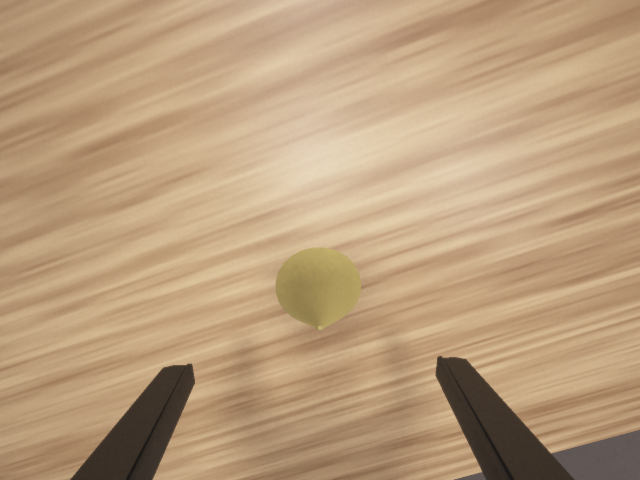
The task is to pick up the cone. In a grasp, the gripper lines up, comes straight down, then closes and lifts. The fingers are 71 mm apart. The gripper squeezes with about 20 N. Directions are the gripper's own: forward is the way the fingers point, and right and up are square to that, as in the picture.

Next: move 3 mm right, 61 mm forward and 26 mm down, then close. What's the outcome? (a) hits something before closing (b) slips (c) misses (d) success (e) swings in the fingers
b

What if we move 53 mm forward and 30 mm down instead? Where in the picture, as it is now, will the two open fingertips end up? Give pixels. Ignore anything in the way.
[239, 347] and [391, 343]

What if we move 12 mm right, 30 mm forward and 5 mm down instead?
[252, 327] and [438, 322]
